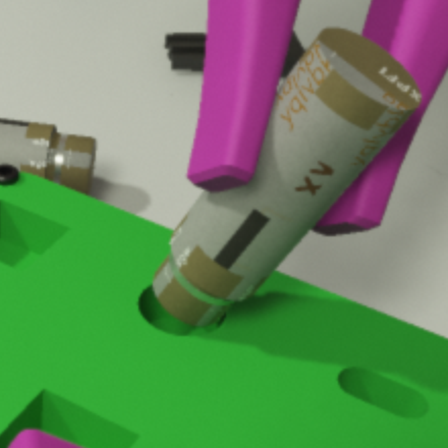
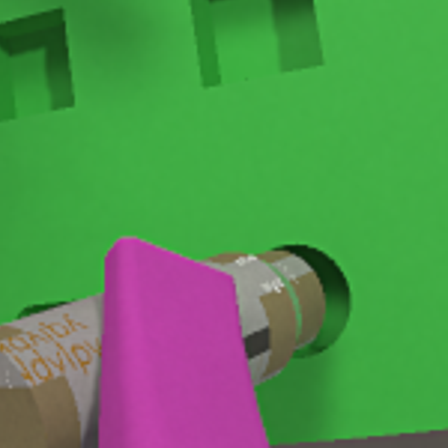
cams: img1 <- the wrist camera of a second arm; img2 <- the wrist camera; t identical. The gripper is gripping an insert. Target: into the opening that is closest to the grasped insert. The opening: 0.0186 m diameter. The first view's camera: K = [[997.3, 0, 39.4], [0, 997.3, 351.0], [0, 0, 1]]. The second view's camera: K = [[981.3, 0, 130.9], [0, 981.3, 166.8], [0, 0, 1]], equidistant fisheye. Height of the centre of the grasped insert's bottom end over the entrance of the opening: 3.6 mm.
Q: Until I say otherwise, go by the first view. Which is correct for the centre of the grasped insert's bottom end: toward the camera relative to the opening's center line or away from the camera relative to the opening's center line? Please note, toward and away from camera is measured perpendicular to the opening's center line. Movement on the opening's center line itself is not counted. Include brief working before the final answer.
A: The first view: tip at [186, 296], opening at [182, 306]
The second view: tip at [284, 299], opening at [294, 301]
Let g be the gap along the axis, d the offset away from the first view's camera, and s the offset to the right in the first view
s ≈ 0.5 mm
In the first view it looks 2.1 mm out along the axis: 0.77 g + 0.64 d = 2.1
In the second view it looks -1.0 mm across the axis (down is positive): 0.99 d + 0.11 s = -1.0
Solving: g = 3.6 mm, d = -1.1 mm
So: toward

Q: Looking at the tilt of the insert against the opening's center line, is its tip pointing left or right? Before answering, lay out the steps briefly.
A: Tip at [186, 296]
50 mm back along its center line: [333, 112]
If it were straight, that would be at [225, 73]
The difference has a component of 114.1 px right
At about 5.92 px/mm, that's 114.1 / 5.92 = 19.3 mm
Its rear end leans asin(19.3 / 50) = 23° that way, so its tip points left
So: left

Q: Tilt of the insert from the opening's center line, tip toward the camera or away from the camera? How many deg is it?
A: 1° away

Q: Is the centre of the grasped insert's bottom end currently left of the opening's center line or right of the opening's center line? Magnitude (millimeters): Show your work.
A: Tip at [186, 296], opening at [182, 306]
Gap along the axis ≈ 3.6 mm
Pushed straight in, it lands at [183, 310]
Its miss has a component of 2.2 px right
Scale that way ≈ 4.82 px/mm
Offset = 2.2 / 4.82 = 0.5 mm
So: 0.5 mm right
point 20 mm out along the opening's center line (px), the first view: [195, 229]
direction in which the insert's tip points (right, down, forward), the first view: [-0.41, 0.59, 0.69]
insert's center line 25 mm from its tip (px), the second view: [182, 342]
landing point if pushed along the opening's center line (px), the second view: [289, 297]
